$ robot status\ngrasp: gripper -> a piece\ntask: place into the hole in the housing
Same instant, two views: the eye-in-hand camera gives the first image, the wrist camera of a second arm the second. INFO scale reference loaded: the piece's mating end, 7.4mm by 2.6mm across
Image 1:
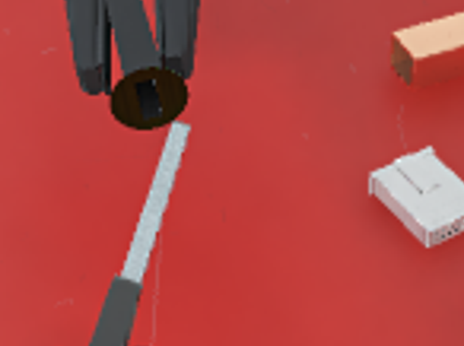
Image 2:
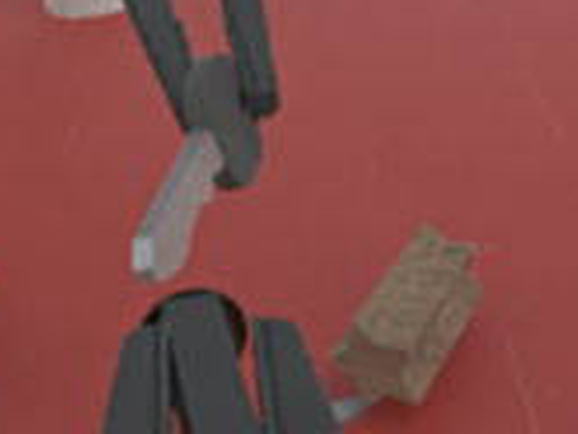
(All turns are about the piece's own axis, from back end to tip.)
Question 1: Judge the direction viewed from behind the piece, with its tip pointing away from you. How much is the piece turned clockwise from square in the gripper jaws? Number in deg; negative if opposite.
9
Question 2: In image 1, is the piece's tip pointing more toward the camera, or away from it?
away
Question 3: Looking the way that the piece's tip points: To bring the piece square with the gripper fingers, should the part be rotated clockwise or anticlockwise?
anticlockwise
